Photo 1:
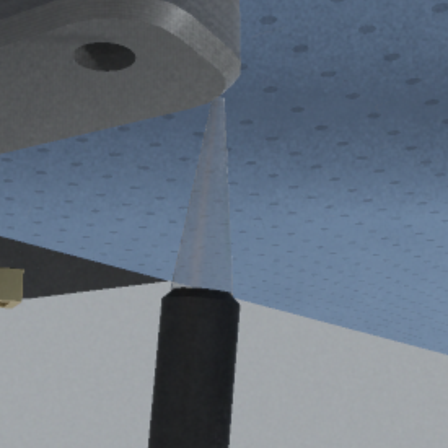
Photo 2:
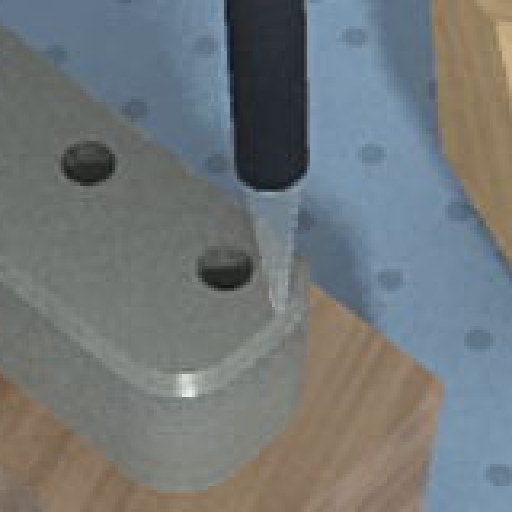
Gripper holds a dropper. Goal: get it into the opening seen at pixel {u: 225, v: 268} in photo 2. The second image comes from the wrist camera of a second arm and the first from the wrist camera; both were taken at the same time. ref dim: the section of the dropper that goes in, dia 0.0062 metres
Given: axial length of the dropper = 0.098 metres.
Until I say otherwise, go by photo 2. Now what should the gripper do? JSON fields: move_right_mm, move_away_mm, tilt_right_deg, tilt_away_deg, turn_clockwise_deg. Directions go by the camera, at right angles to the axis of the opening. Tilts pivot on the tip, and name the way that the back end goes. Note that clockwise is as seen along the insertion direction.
{"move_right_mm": -6.3, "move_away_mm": 10.4, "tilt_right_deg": 5, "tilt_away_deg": -4, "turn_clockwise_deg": 0}
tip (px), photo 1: [218, 98]
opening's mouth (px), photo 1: [104, 57]
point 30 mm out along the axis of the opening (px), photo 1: [99, 339]
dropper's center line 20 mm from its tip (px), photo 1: [201, 294]
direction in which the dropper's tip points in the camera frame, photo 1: [0.09, -0.99, 0.13]
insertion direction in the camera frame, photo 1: [0.00, -0.98, 0.18]
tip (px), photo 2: [278, 309]
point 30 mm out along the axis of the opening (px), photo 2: [231, 67]
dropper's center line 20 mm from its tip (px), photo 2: [272, 168]
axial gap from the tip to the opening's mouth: 5.9 mm
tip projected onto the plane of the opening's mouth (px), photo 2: [276, 343]
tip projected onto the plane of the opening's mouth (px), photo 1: [217, 44]

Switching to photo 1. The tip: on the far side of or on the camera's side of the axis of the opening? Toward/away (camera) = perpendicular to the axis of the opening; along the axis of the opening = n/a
camera's side

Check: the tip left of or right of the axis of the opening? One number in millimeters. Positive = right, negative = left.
11.8
